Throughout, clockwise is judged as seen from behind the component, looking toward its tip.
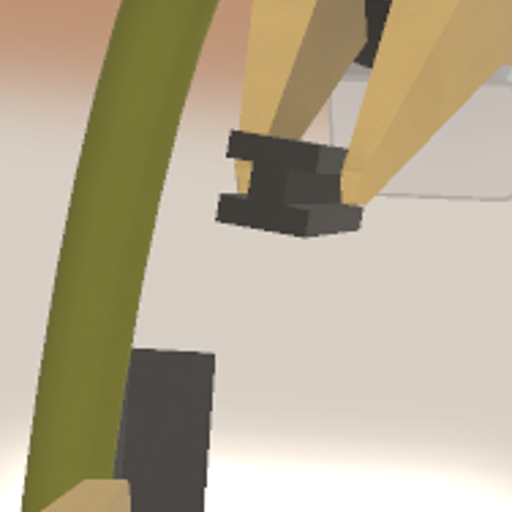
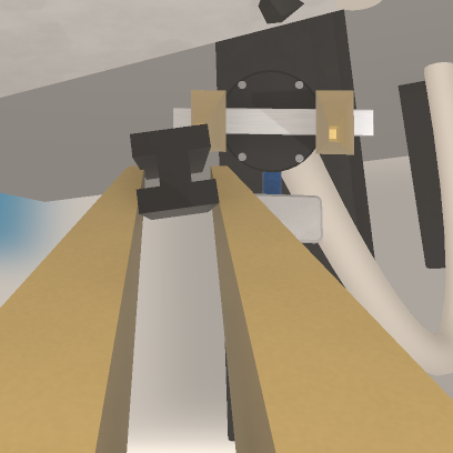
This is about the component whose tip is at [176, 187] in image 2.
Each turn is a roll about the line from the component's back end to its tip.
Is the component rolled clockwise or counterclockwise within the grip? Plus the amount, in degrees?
7° counterclockwise
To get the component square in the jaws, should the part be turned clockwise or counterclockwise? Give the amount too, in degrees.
7° clockwise
